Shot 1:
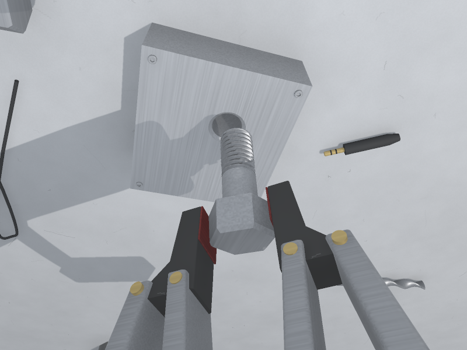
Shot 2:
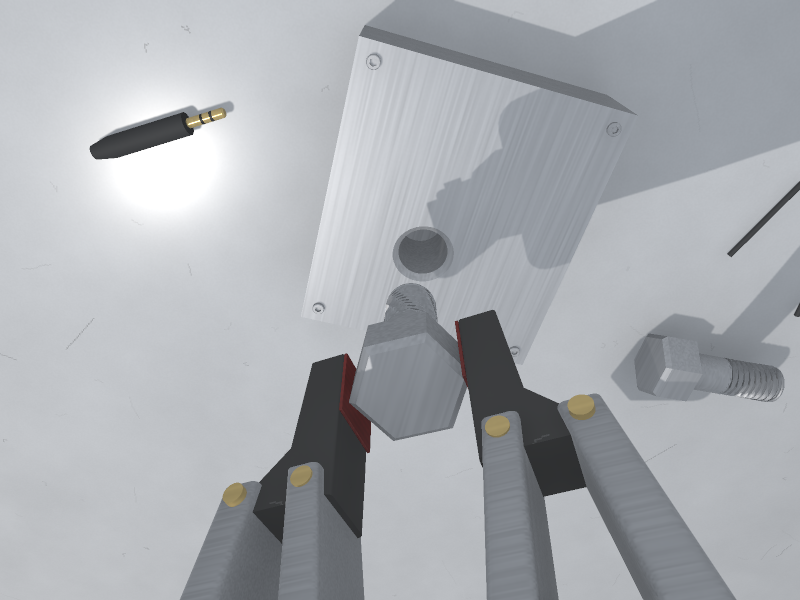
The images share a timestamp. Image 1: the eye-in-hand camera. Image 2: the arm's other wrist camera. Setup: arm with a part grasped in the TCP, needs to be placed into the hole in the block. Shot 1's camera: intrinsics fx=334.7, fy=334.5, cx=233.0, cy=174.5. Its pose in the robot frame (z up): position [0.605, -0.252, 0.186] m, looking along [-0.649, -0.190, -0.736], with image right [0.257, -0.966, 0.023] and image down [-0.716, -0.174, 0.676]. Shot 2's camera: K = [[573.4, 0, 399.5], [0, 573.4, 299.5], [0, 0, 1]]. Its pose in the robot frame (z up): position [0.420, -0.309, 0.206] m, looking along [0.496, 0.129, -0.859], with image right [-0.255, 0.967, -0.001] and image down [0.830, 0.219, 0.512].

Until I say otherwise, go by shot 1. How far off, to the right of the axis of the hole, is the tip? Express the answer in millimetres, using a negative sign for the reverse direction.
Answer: +4.6

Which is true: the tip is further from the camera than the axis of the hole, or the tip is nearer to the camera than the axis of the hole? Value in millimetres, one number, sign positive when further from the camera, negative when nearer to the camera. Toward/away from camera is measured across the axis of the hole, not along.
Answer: -7.9

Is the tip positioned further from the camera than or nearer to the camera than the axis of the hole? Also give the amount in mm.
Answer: 7.9 mm nearer

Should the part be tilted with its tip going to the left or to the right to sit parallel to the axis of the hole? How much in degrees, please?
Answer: 1° right

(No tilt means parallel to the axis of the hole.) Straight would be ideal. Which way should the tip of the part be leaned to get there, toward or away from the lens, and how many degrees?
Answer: Away from the lens, 11°
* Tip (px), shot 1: x=236, y=138
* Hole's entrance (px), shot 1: x=227, y=128
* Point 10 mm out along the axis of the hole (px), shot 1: x=227, y=138
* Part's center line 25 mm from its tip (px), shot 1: x=238, y=179
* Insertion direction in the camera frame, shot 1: [-0.02, -0.68, 0.74]
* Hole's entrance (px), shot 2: x=423, y=254
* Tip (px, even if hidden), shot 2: x=411, y=305
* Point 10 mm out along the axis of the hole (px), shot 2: x=424, y=268
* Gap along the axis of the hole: 20.3 mm
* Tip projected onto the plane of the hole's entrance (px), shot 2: x=410, y=275
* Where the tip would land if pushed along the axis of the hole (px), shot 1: x=234, y=115

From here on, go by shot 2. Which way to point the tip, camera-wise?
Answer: Toward the camera.
